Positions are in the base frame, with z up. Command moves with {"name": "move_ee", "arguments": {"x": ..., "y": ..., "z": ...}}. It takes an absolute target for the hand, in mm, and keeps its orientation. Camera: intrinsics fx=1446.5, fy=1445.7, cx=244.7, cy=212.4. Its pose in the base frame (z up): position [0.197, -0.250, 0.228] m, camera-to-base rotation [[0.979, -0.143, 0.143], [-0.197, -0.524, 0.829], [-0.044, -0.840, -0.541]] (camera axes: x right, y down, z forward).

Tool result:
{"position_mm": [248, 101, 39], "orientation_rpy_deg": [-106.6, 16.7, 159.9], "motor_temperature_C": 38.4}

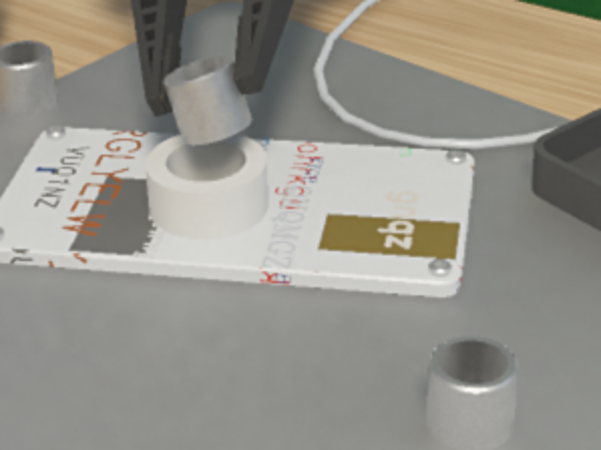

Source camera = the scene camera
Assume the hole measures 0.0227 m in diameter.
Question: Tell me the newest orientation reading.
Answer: [-106.6, 16.7, 159.9]
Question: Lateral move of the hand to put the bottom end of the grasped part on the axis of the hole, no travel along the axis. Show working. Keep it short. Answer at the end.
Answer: Now at [248, 101, 39]
Move by [-4, -3, 0]
x: 248 - 4 = 244
y: 101 - 3 = 98
z: 39 + 0 = 39
Answer: {"name": "move_ee", "arguments": {"x": 244, "y": 98, "z": 39}}
